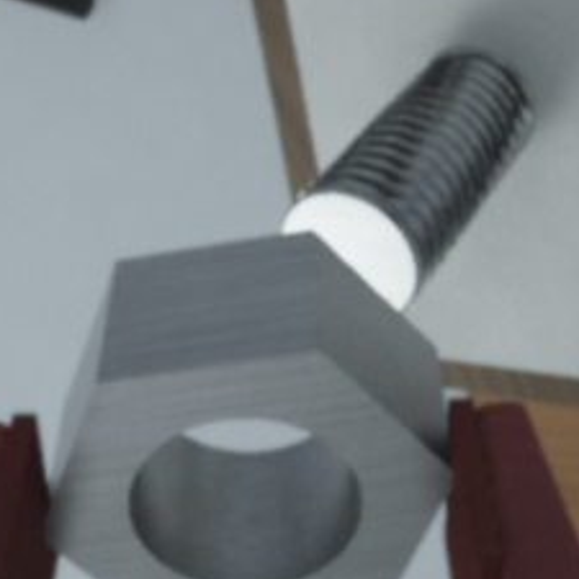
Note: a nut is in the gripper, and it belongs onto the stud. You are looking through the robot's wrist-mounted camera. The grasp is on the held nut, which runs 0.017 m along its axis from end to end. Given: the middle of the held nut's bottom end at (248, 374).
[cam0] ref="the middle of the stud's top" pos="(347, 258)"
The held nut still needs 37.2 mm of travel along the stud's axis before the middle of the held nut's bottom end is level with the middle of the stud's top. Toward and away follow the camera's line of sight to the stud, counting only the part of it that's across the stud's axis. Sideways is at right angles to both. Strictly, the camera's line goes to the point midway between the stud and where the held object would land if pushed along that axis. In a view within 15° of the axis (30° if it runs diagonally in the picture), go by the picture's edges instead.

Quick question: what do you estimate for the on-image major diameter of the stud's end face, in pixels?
145
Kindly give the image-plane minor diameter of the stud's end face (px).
108
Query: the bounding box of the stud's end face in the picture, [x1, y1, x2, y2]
[283, 194, 414, 321]
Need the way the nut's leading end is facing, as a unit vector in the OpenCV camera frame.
[-0.02, -0.47, 0.88]
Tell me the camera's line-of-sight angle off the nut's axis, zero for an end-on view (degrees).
41
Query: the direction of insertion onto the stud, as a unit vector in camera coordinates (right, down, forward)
[0.46, -0.39, 0.80]
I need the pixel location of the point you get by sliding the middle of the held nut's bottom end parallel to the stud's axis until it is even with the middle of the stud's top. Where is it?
(399, 193)
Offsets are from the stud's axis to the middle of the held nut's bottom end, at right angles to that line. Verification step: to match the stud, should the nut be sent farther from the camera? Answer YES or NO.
YES
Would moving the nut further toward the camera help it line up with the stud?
No
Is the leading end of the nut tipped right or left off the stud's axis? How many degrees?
25 degrees left
